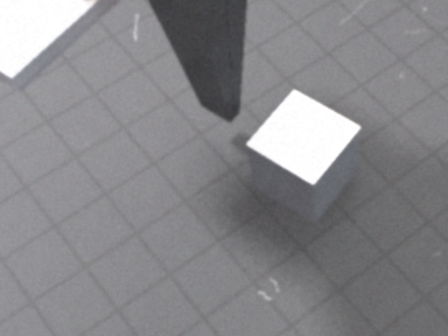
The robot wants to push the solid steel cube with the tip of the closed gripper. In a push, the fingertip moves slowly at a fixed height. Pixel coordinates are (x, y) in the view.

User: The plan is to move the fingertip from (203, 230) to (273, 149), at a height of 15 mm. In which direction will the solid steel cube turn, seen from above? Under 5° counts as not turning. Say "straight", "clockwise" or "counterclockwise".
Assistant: clockwise
